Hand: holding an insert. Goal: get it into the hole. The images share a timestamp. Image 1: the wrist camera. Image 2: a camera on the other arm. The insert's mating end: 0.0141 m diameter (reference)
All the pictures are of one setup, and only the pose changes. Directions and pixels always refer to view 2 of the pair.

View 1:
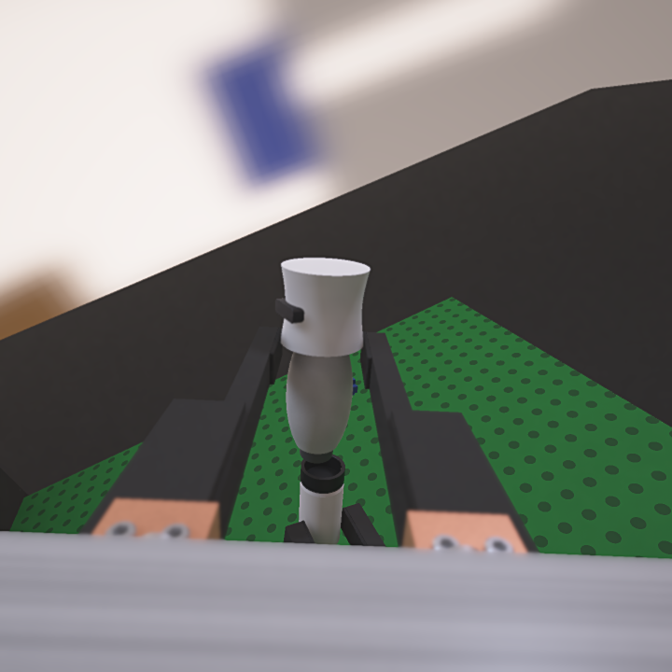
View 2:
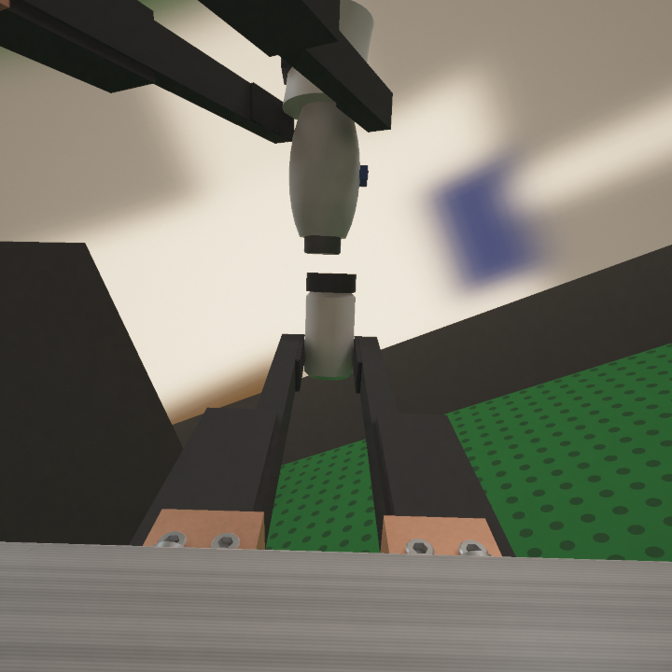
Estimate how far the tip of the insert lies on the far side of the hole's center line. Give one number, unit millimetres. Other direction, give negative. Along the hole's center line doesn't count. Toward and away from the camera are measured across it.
-0.2
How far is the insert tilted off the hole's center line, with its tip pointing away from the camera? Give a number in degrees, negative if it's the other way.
0
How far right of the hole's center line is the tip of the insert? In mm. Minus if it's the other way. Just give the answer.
-3.8
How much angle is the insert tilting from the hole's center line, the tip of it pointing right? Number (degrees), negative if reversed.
0
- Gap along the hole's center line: 7.2 mm

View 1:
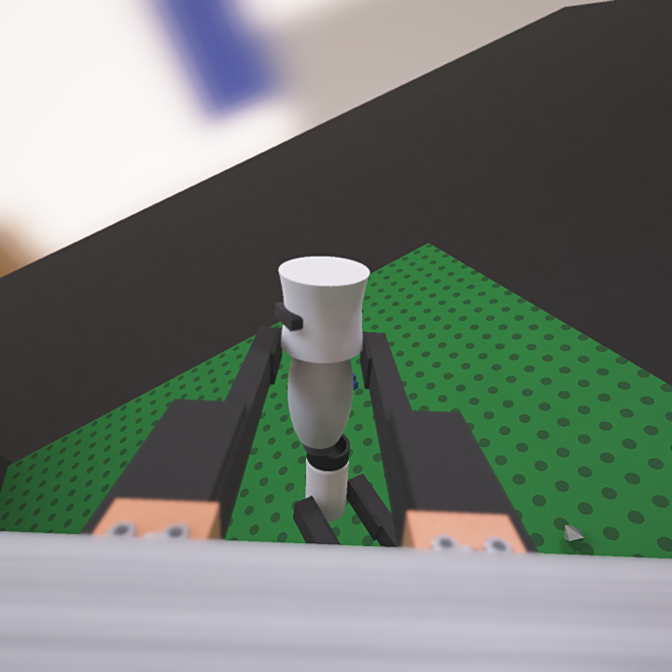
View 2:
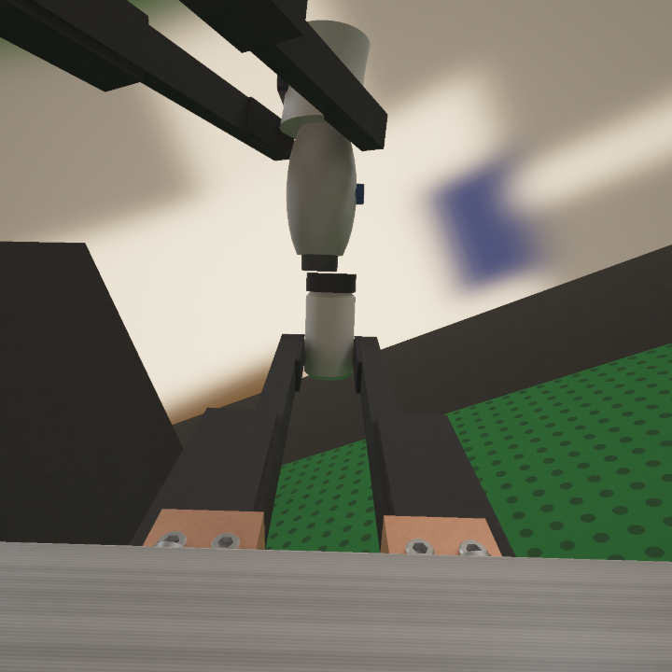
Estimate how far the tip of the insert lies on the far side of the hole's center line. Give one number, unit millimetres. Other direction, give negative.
+0.4
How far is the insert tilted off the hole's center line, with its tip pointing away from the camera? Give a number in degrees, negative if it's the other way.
0
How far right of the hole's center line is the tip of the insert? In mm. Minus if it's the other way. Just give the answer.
-4.7
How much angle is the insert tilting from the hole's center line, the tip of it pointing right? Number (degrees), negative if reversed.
0
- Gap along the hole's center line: 0.6 mm
